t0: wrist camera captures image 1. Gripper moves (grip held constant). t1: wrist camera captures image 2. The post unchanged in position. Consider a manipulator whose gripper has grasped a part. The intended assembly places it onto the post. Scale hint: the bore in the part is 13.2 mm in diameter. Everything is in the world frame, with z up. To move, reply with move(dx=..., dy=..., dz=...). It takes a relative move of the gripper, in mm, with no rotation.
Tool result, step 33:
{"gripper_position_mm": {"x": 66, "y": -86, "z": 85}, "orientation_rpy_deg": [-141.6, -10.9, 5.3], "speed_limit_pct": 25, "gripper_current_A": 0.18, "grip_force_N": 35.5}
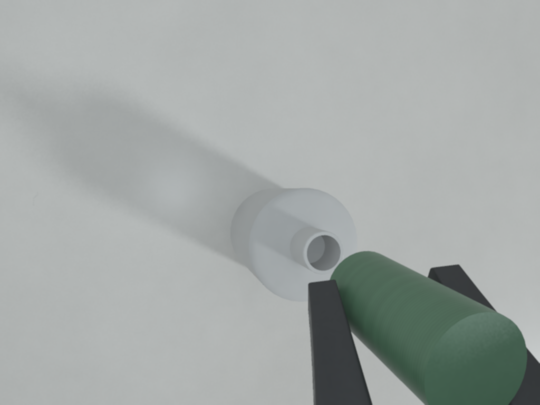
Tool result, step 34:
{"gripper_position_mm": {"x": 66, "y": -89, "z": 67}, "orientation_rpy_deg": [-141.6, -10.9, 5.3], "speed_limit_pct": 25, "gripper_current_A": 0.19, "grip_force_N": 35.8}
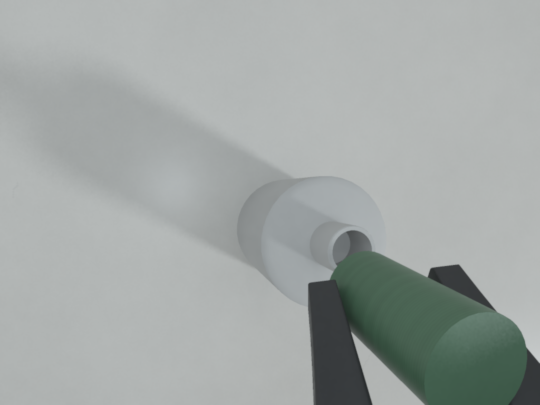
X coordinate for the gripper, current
66
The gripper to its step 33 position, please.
move(dx=0, dy=3, dz=18)
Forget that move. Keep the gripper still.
move(dx=0, dy=0, dz=0)
